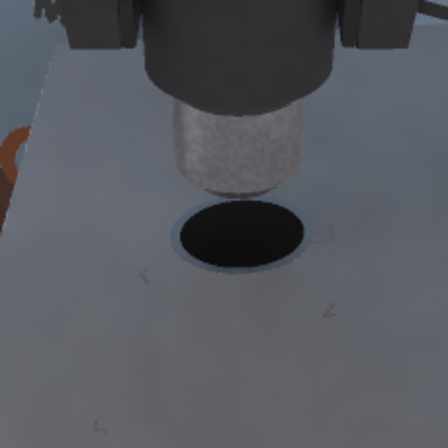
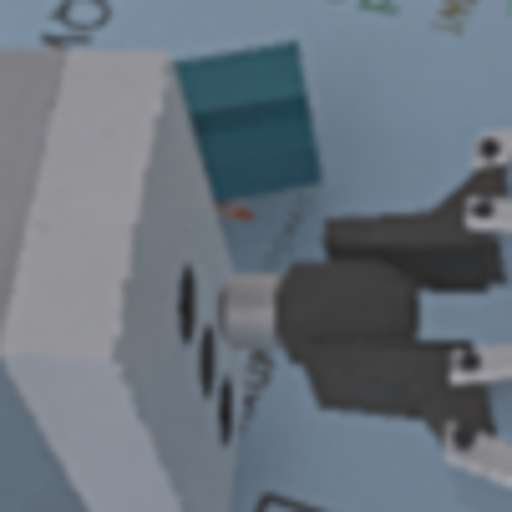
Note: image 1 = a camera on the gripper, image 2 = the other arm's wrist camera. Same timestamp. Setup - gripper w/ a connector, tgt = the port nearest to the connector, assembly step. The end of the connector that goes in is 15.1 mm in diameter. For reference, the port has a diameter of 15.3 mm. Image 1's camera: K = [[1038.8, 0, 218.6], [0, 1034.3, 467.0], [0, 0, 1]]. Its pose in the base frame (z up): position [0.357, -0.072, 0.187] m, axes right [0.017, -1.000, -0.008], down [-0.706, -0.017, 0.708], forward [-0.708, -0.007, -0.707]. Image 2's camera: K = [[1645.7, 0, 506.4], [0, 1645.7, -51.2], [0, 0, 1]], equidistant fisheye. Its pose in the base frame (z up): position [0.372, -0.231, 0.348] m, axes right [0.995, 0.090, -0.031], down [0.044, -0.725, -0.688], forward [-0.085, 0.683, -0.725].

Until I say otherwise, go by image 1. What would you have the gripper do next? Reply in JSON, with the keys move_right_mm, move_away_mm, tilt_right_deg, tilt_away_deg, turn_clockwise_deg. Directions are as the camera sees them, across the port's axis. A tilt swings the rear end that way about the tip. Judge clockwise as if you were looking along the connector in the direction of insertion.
{"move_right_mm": 0.1, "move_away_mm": -1.7, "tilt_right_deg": -3, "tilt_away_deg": 3, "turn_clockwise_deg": 0}
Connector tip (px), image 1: (238, 173)
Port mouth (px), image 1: (242, 233)
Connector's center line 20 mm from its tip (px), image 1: (238, 6)
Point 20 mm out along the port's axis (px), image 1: (234, 75)
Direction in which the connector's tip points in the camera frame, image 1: [0.01, 0.66, 0.75]
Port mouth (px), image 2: (187, 305)
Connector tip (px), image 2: (224, 310)
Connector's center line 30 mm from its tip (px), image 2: (375, 314)
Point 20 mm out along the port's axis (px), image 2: (288, 308)
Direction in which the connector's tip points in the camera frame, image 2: [-0.99, 0.01, 0.11]
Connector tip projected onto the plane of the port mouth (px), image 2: (189, 309)
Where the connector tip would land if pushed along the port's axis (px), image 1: (240, 225)

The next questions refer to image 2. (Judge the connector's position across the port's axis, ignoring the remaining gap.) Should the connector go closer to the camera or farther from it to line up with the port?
Closer

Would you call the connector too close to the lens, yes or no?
No
